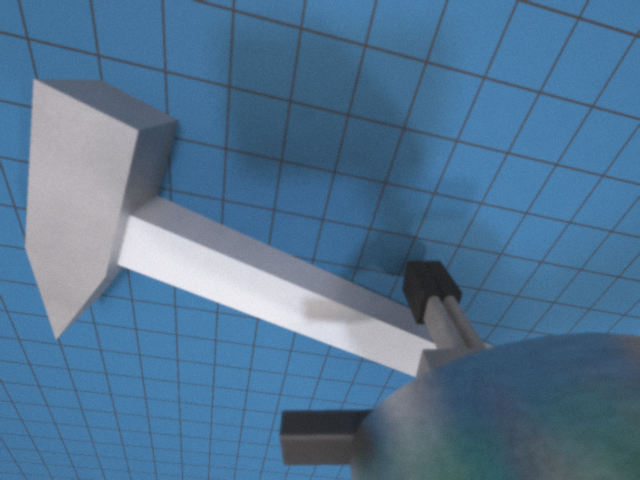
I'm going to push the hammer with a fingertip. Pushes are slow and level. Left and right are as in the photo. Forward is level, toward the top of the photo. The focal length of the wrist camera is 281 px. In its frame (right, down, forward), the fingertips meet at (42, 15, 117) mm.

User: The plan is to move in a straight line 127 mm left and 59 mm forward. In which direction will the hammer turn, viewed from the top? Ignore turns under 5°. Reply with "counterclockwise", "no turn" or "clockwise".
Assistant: counterclockwise

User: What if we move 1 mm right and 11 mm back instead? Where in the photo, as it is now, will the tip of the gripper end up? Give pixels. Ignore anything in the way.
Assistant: (419, 295)

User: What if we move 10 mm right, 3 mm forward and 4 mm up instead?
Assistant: (450, 275)
